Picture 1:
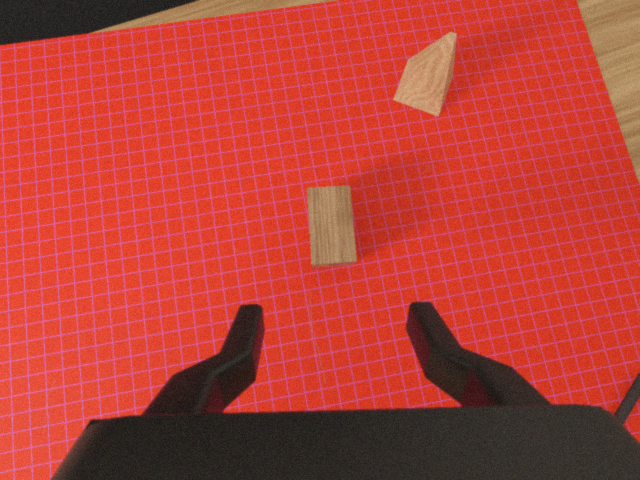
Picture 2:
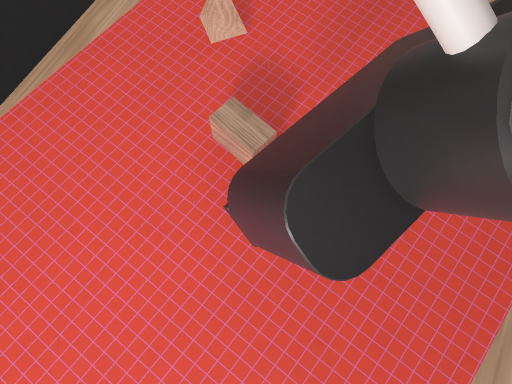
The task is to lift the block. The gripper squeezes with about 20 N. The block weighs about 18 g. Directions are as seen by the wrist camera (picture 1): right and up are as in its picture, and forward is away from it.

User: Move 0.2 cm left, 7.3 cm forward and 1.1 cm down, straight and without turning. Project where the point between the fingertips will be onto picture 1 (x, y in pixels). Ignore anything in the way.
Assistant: (327, 306)

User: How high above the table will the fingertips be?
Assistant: -1.1 cm

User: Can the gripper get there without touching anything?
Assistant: No

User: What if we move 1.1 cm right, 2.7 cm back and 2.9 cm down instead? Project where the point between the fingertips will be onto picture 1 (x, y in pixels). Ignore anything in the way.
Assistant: (373, 425)

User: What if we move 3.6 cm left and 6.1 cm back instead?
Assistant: (186, 390)

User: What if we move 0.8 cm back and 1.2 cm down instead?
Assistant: (337, 353)

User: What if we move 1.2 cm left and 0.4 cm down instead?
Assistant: (306, 327)

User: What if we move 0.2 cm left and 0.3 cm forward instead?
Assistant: (330, 316)

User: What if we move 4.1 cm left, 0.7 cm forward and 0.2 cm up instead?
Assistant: (242, 309)

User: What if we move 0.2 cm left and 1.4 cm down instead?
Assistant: (331, 351)
